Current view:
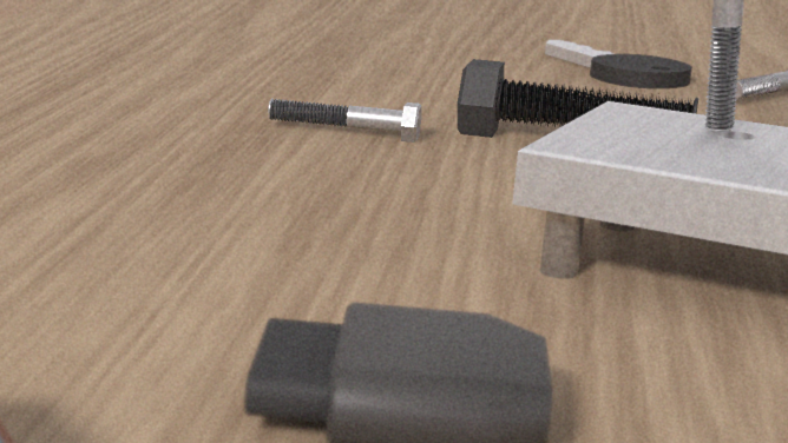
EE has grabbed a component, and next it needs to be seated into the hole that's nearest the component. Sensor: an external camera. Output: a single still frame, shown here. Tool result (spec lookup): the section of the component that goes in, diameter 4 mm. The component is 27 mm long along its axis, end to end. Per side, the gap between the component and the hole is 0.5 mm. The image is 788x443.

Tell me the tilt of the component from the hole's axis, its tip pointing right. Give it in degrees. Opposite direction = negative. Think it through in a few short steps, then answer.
Tip at [719, 127]
10 mm back along its center line: [724, 56]
If it were straight, that would be at [730, 54]
The difference has a component of 5.9 px left
At about 7.76 px/mm, that's 5.9 / 7.76 = 0.8 mm
Its tail end leans asin(0.8 / 10) = 5° that way, so its tip points right
=> 5
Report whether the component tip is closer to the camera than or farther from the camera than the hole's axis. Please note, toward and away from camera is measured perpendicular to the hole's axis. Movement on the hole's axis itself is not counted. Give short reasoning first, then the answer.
Tip at [719, 127], hole at [736, 135]
Gap along the axis ≈ 0.4 mm
Pushed straight in, it lands at [718, 130]
Its miss has a component of 2.9 px farther from the camera
Scale that way ≈ 1.54 px/mm
Offset = 2.9 / 1.54 = 1.9 mm
=> farther
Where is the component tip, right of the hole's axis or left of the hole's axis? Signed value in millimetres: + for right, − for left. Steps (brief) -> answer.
Tip at [719, 127], hole at [736, 135]
Gap along the axis ≈ 0.4 mm
Pushed straight in, it lands at [718, 130]
Its miss has a component of 18.2 px left
Scale that way ≈ 7.66 px/mm
Offset = 18.2 / 7.66 = 2.4 mm
=> -2.4
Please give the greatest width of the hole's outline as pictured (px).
39 px
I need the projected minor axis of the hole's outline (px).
8 px
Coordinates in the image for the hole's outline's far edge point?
[737, 131]
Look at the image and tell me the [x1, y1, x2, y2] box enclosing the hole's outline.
[717, 131, 755, 139]
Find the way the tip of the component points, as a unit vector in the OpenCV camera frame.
[0.06, 0.90, 0.43]
